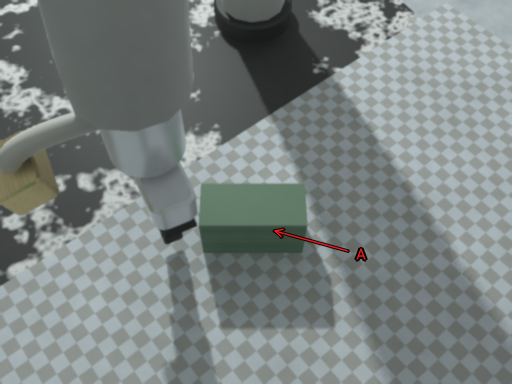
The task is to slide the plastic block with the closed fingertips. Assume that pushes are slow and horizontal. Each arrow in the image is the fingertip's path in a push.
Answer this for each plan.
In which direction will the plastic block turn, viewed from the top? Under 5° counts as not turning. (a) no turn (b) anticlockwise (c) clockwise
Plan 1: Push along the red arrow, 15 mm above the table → a
